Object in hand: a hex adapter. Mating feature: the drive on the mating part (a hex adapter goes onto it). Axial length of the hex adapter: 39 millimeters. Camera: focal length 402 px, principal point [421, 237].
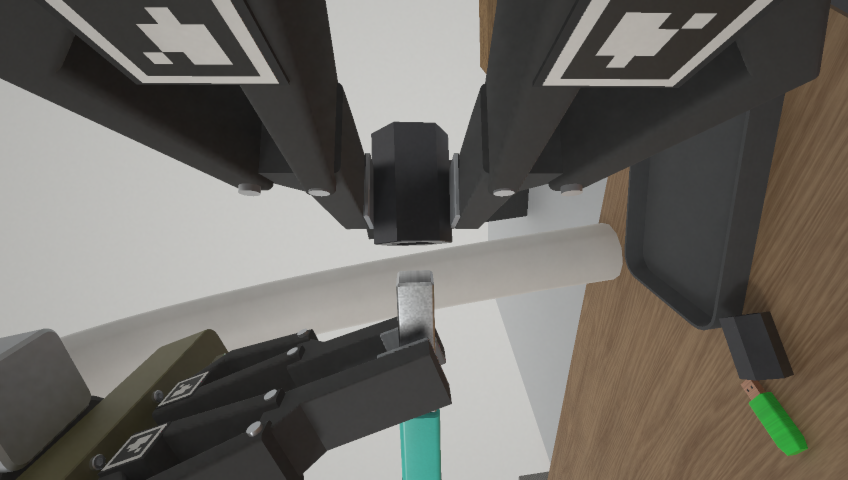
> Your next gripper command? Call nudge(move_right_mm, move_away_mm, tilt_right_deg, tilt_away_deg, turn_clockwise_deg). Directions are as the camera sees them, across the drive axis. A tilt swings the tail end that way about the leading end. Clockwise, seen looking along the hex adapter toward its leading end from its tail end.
nudge(0.0, -4.3, 0, -21, -22)

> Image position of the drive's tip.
[414, 276]

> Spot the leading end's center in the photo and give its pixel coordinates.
[413, 243]

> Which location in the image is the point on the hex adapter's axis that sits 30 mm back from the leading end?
[411, 159]

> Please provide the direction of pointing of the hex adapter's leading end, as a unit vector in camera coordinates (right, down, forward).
[0.03, 1.00, -0.08]

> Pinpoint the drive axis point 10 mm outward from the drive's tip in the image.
[413, 248]

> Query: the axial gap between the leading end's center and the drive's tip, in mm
10 mm

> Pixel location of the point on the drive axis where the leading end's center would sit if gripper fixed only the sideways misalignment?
[413, 247]

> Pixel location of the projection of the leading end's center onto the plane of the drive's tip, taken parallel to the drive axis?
[414, 271]
